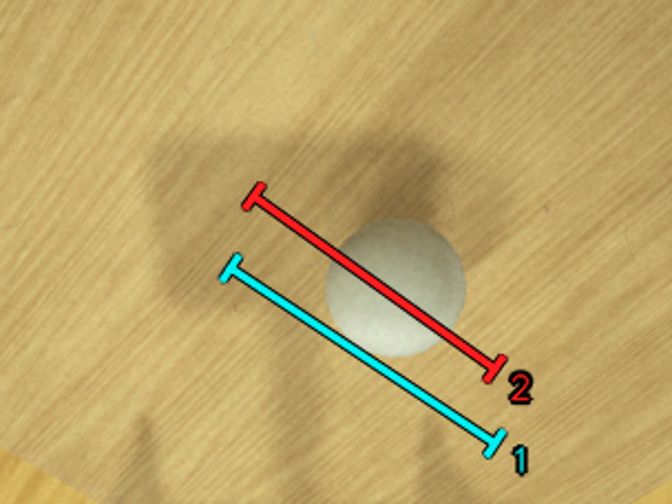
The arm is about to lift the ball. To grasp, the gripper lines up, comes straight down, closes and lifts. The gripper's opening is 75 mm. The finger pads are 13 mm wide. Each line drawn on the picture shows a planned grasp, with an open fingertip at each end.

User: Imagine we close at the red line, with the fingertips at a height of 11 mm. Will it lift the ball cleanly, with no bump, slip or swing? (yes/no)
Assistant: yes
